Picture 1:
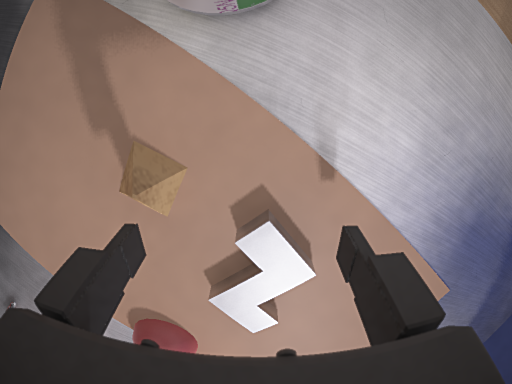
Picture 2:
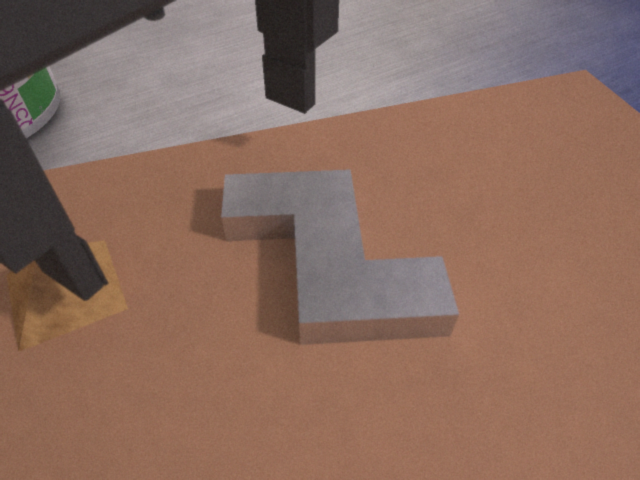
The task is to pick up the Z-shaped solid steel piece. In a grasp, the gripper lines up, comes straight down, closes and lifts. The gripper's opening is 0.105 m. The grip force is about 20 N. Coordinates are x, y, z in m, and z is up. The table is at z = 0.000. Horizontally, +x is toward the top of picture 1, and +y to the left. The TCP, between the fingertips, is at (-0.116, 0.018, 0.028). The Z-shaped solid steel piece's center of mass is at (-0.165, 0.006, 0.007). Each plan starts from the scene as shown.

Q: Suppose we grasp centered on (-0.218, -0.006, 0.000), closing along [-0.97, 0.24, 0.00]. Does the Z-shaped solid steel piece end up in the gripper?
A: No.

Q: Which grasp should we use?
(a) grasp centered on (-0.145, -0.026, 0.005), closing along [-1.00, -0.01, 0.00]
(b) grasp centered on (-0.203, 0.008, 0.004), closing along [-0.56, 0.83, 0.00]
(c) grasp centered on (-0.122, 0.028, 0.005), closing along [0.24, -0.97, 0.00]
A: (b)

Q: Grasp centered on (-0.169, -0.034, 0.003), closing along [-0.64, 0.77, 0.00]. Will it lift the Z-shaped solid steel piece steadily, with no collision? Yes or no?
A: No

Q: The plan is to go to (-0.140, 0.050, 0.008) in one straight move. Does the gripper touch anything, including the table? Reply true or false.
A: true

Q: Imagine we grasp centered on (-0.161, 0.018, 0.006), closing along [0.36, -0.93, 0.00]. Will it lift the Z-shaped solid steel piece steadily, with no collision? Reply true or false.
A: true

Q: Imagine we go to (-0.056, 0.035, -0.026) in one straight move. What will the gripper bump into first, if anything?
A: The pyramid

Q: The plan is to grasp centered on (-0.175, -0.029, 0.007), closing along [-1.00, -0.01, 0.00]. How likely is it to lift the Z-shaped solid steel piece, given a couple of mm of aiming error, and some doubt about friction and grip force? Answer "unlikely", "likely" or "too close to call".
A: unlikely

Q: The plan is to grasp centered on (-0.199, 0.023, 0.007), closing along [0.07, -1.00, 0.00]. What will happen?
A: It's held firmly, and lifts cleanly.

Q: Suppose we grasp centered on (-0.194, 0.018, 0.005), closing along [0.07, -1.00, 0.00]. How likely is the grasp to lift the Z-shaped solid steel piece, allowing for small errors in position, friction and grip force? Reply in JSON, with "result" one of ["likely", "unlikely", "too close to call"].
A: {"result": "likely"}

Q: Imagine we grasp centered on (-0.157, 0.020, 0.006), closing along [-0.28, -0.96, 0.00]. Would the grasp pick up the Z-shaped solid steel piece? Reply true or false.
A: true

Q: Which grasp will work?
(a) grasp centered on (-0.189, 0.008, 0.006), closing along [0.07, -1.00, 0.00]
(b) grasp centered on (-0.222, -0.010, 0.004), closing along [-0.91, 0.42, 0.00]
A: (a)
